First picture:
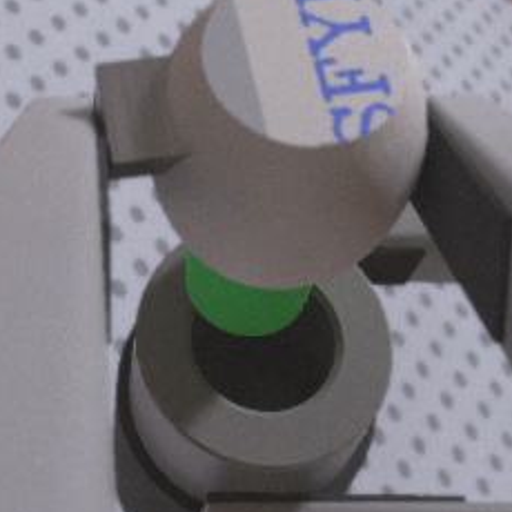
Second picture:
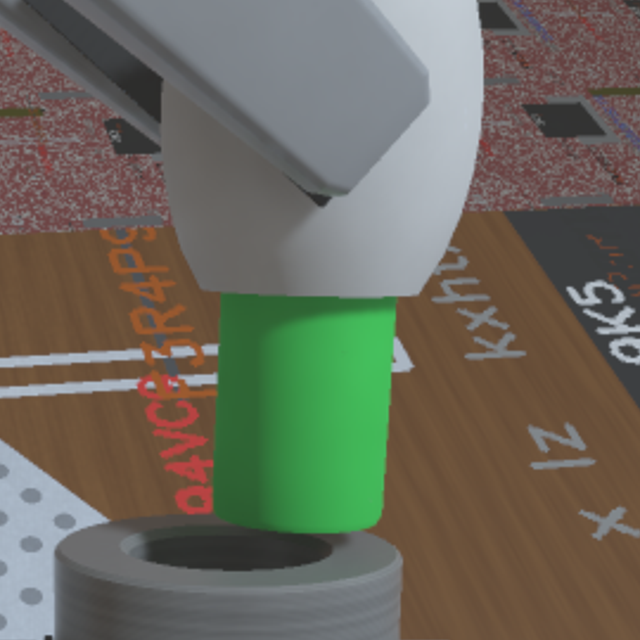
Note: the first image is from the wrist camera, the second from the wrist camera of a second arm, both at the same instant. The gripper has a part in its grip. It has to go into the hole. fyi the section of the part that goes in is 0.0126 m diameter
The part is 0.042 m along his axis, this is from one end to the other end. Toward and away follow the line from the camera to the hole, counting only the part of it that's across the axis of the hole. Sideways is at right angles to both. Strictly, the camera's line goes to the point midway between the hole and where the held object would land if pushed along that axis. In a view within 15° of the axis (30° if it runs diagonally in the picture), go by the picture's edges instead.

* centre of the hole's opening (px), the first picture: (263, 337)
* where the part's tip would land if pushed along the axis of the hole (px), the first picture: (244, 284)
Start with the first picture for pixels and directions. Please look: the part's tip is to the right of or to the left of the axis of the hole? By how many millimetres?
left, 3.3 mm
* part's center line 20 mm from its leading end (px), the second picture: (310, 247)
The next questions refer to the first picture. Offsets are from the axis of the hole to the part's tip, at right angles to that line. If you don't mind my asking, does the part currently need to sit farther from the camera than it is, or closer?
closer
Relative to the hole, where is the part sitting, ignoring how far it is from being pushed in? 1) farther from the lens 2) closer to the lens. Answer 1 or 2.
1
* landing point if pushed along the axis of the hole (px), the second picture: (294, 541)
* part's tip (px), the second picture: (295, 516)
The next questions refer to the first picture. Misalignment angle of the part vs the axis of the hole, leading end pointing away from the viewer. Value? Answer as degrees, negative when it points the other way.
-1.5
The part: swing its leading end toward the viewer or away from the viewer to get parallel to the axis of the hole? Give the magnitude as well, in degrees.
away, 1.5°
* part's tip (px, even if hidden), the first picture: (245, 277)
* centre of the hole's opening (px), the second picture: (225, 546)
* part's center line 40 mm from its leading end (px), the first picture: (300, 70)
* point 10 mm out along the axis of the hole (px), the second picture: (228, 413)
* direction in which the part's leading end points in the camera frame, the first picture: [0.01, 0.58, 0.81]
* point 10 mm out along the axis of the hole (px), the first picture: (275, 301)
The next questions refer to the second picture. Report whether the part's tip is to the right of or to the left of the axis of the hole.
right
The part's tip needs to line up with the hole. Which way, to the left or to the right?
left
